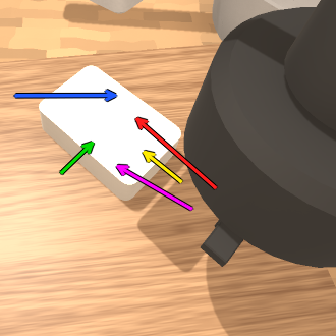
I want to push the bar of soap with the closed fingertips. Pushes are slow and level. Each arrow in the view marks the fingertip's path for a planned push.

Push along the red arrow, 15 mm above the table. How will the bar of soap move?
It slides, and turns counterclockwise by about 15° (seen from above).
